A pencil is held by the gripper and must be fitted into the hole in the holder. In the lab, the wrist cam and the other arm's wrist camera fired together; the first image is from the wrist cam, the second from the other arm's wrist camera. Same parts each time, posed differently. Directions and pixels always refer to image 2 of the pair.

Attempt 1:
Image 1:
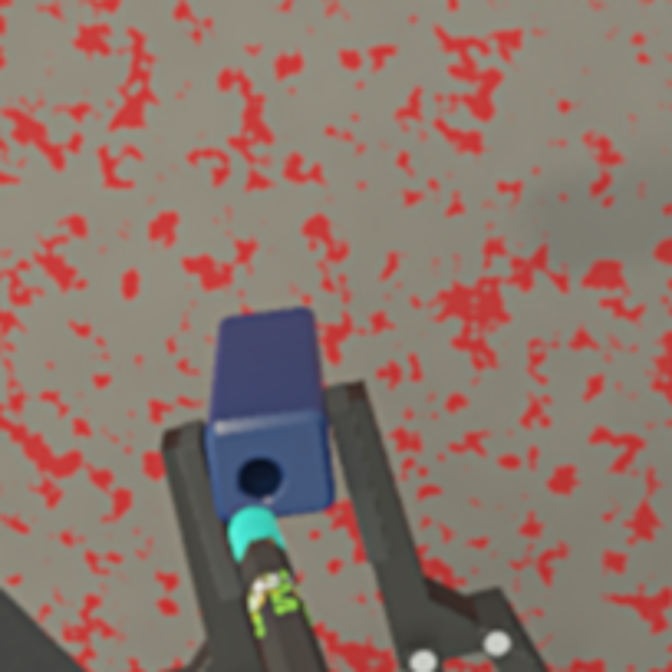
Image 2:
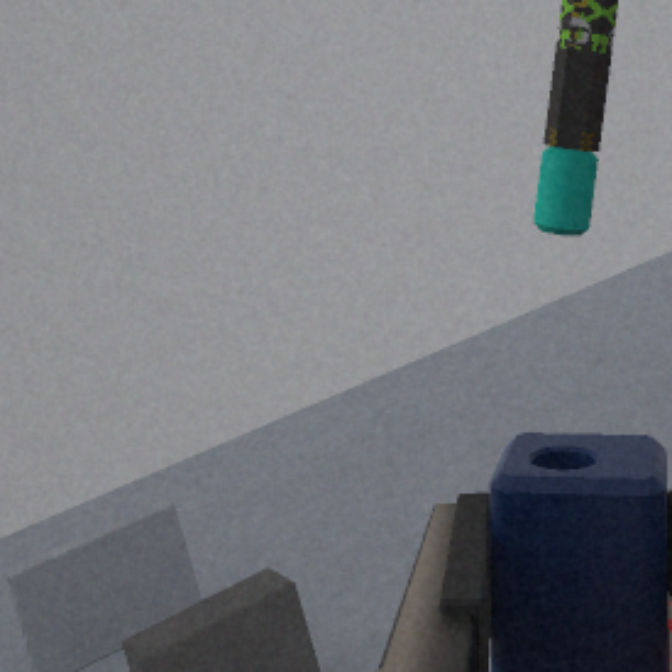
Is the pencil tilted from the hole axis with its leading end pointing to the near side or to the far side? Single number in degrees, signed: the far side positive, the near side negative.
0
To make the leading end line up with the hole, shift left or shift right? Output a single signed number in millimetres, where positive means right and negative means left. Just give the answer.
0
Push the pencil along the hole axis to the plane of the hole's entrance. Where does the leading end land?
x=562, y=447

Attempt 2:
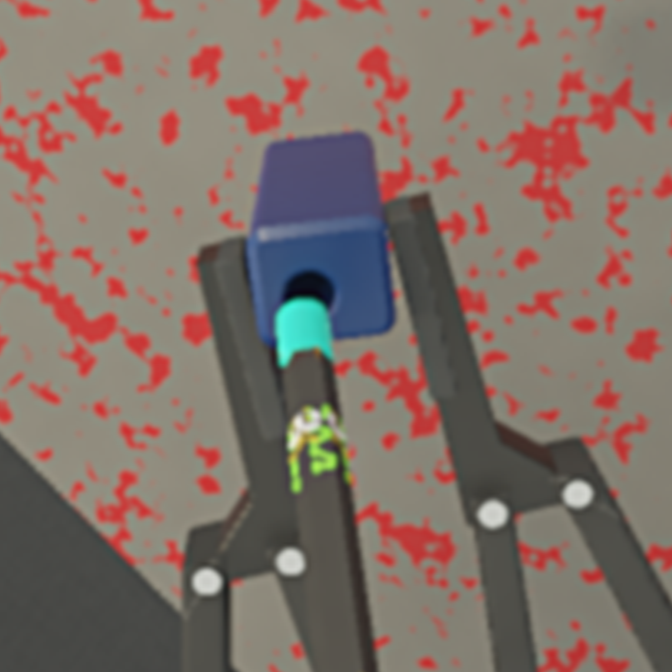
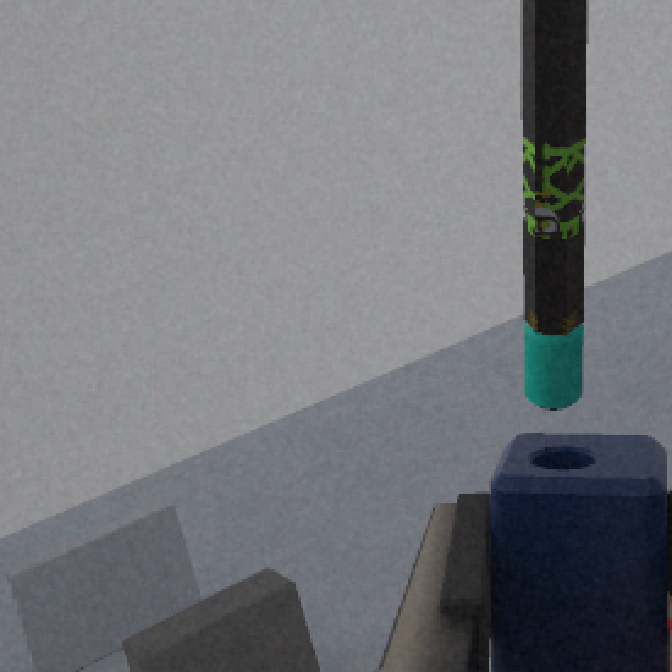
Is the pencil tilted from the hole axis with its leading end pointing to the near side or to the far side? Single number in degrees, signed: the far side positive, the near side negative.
20
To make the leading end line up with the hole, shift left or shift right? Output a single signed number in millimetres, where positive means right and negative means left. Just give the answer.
1
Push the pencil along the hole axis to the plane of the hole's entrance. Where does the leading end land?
x=554, y=458
